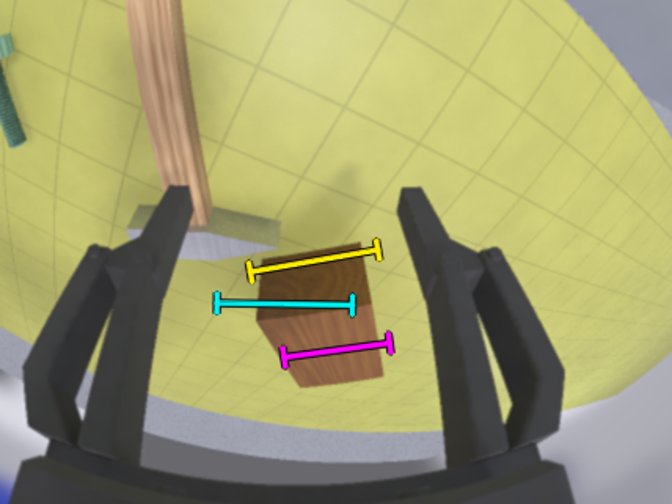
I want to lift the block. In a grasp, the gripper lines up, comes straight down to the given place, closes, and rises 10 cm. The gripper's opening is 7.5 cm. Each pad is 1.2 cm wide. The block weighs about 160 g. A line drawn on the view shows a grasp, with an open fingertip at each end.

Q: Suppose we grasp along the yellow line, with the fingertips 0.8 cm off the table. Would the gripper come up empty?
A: No
